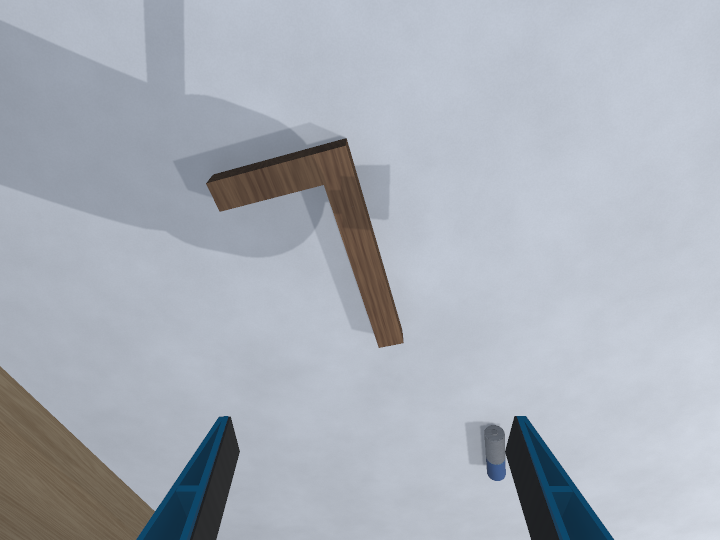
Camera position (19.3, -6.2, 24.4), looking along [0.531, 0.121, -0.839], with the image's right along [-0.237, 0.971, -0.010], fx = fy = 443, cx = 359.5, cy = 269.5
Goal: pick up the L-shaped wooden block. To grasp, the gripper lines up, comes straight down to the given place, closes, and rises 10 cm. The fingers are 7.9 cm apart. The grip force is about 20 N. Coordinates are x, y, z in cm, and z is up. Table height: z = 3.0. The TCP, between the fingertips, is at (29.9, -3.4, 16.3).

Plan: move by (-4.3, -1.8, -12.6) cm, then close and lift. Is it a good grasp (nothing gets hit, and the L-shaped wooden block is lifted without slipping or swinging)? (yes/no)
no

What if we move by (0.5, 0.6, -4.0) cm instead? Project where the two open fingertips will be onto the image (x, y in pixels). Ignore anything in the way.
(278, 353) and (490, 353)

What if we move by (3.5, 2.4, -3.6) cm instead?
(309, 422) and (505, 422)

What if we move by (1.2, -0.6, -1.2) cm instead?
(222, 421) and (465, 421)

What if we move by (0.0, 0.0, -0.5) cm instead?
(239, 421) and (505, 420)

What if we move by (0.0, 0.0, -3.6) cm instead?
(260, 347) and (481, 346)
